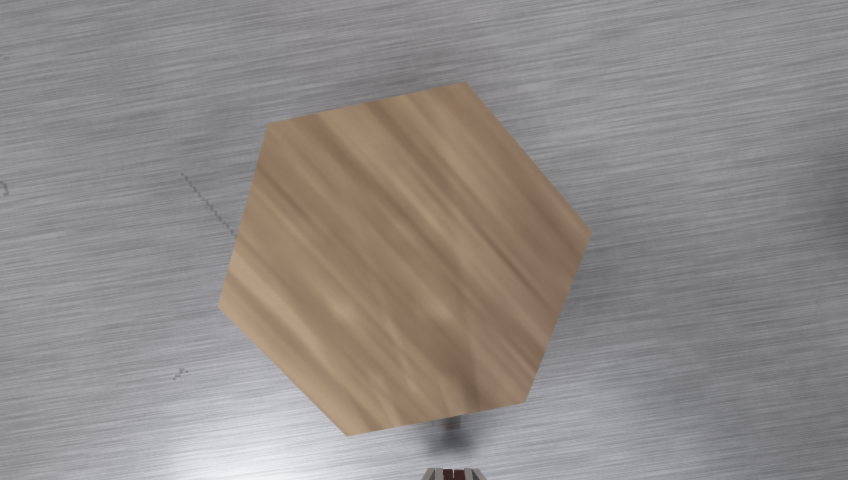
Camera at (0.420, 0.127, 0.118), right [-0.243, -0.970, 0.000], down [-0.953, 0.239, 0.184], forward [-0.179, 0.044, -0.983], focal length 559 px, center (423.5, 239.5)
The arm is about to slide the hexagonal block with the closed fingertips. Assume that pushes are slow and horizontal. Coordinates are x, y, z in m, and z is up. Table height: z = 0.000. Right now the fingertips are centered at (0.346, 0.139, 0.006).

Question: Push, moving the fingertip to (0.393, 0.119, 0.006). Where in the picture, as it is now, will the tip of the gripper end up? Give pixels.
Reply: (493, 253)

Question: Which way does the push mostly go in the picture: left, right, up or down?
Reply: up

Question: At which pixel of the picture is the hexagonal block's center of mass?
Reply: (403, 262)

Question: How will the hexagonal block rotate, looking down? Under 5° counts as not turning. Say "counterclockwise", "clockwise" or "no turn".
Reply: counterclockwise
